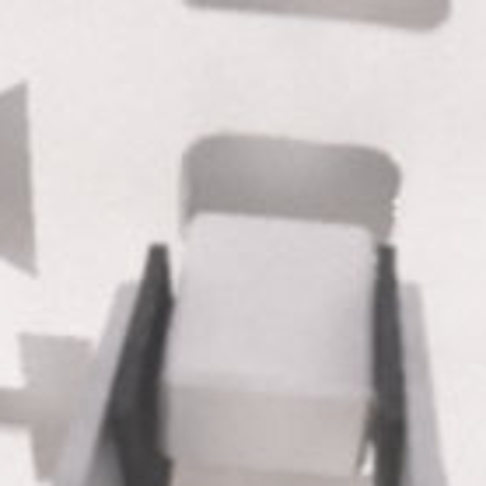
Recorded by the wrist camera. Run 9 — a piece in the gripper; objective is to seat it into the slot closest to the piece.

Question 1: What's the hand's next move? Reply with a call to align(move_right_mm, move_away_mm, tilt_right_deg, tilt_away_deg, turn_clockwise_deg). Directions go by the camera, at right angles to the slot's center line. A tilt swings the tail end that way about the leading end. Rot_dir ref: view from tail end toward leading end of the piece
align(1.0, 0.0, 0, 0, 0)

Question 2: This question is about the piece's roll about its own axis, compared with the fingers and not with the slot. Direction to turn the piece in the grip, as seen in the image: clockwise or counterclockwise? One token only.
counterclockwise
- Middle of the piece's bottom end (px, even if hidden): (278, 258)
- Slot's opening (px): (291, 206)
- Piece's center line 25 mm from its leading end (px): (265, 423)
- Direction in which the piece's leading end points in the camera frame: [0.01, -0.69, 0.72]
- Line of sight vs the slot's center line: 33 deg
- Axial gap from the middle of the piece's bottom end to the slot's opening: 10.5 mm
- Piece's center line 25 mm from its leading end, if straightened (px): (265, 423)
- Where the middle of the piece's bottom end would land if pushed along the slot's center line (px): (283, 205)
